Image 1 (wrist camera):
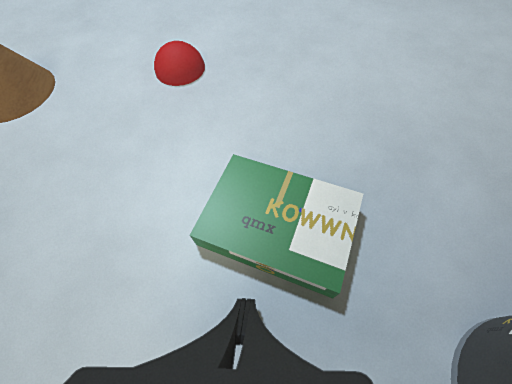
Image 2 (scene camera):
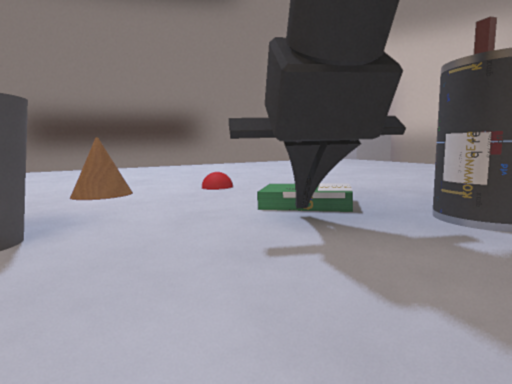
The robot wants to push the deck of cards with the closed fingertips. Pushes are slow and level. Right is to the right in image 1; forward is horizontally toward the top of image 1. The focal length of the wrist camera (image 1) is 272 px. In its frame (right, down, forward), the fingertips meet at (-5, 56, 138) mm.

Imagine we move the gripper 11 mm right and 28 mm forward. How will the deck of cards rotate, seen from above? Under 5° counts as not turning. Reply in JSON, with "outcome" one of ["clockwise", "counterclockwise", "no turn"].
{"outcome": "no turn"}

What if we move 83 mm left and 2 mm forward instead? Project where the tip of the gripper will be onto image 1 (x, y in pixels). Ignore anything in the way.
(86, 298)

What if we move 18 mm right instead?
(282, 302)
